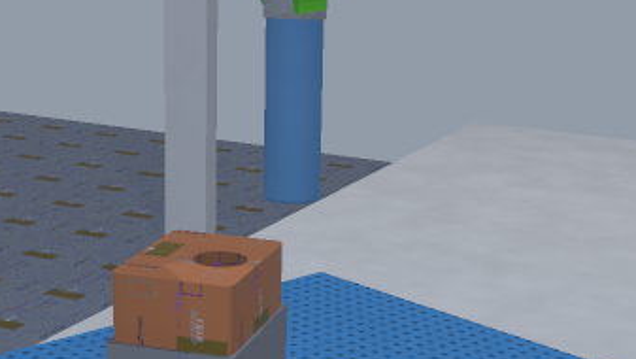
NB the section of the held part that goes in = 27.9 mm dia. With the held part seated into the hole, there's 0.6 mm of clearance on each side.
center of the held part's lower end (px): (291, 200)
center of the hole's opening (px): (220, 259)
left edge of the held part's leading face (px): (267, 199)
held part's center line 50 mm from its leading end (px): (293, 98)
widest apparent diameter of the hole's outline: 56 px
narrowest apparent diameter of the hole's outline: 16 px
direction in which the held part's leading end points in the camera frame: [-0.03, 0.96, 0.26]
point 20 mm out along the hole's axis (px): (220, 222)
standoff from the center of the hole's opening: 0.0392 m
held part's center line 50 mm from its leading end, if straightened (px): (294, 99)
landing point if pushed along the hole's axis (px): (289, 275)
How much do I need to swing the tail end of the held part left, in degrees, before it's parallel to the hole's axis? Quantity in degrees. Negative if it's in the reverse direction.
-1
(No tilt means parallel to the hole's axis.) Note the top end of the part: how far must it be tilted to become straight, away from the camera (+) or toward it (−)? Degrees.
-4°
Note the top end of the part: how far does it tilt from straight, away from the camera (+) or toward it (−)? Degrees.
4°
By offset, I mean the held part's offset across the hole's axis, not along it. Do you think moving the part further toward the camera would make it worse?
Yes
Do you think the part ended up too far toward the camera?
Yes
